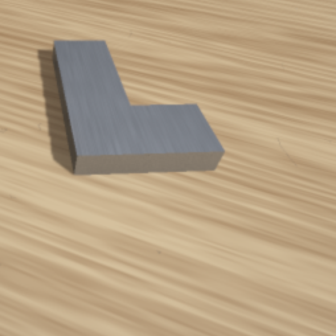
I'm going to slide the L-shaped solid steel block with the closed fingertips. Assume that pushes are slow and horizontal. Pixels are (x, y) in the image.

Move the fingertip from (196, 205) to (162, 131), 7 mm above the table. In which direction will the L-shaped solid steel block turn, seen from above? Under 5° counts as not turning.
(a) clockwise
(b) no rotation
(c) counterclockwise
c
